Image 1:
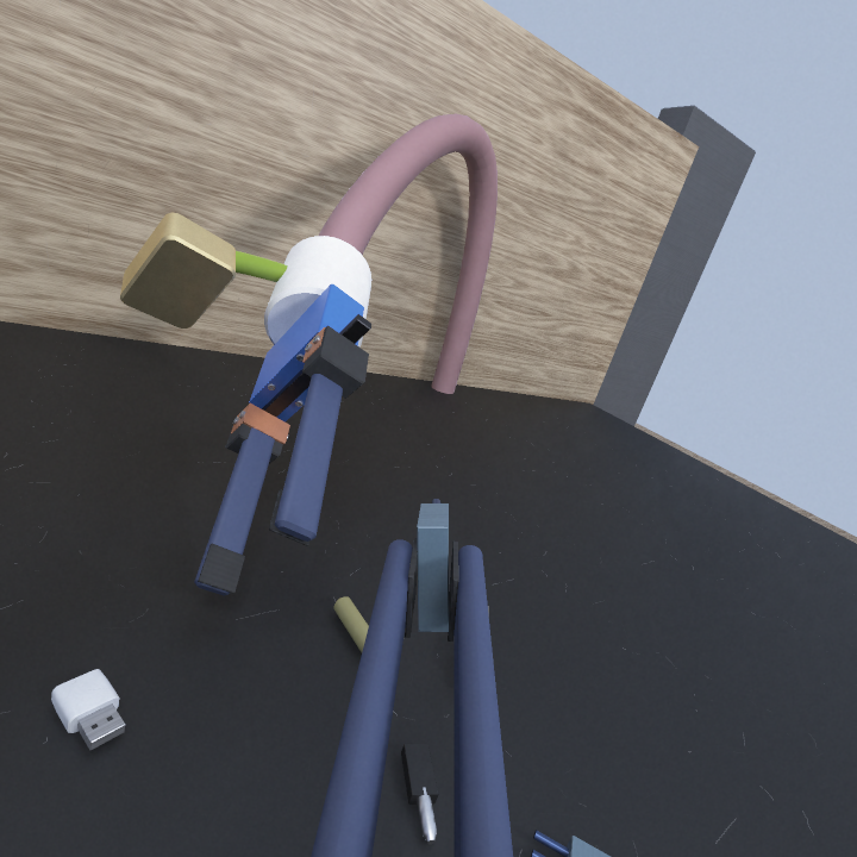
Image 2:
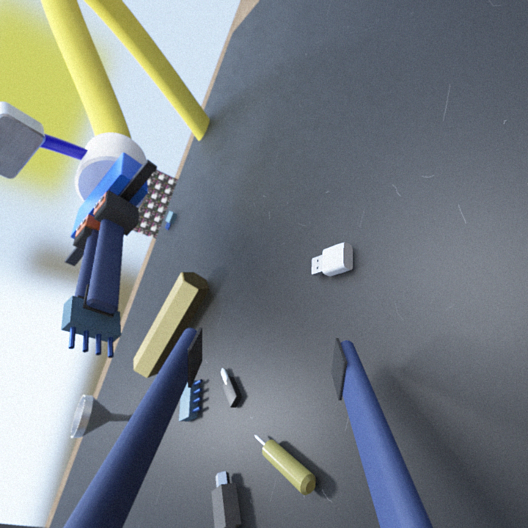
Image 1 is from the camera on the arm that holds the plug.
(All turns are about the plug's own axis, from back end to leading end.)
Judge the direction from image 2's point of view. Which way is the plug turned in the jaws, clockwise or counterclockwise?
clockwise
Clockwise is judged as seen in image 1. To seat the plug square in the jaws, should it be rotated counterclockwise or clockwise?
clockwise
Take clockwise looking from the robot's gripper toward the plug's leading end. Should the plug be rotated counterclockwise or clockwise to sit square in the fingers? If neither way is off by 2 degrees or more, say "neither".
clockwise
